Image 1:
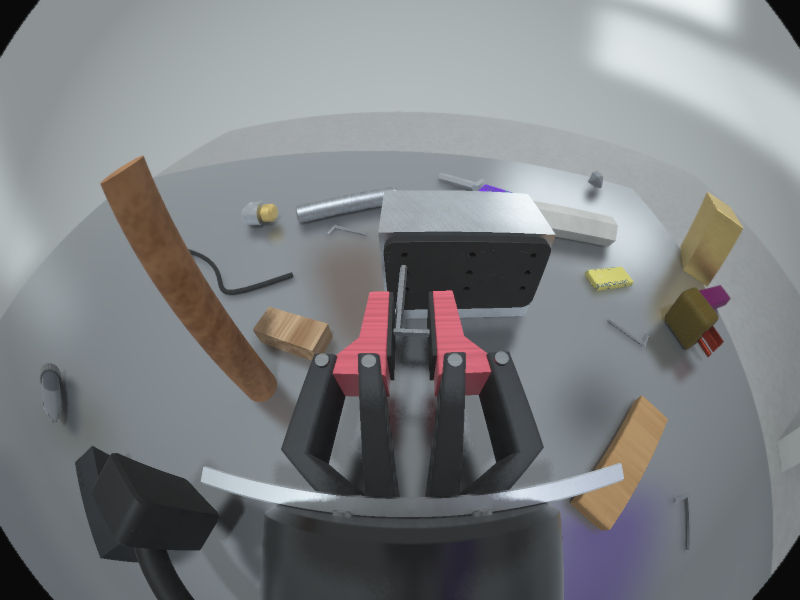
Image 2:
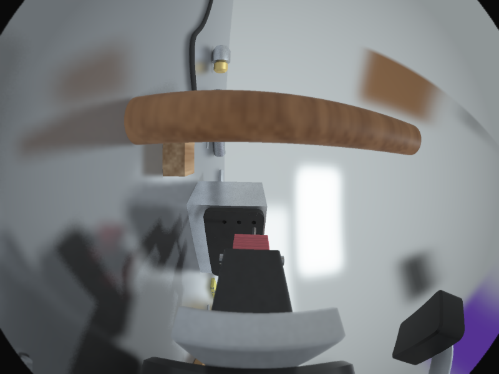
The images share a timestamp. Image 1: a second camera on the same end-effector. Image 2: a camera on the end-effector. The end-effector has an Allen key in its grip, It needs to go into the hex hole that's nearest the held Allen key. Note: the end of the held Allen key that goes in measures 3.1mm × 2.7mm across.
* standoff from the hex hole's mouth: 0.78 cm
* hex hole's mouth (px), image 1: (405, 255)
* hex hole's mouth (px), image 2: (253, 222)
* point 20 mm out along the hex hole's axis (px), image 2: (255, 240)
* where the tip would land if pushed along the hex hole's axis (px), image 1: (404, 255)
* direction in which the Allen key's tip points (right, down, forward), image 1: [0.07, -0.78, 0.62]
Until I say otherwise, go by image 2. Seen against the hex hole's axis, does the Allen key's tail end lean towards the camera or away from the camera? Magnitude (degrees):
towards, 4°
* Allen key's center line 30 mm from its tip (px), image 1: (398, 323)
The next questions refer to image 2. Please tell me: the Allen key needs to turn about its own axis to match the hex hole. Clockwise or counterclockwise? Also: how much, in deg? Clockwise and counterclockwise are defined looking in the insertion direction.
Hard to tell from this view: probably between 7° clockwise and 38° counterclockwise. A closer look or another angle would help.
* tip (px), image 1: (403, 266)
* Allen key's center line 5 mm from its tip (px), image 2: (253, 232)
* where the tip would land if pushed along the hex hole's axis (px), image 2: (253, 222)
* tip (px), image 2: (254, 228)
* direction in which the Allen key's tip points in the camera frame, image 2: [0.06, -0.36, 0.93]
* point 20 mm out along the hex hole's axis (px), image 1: (404, 285)
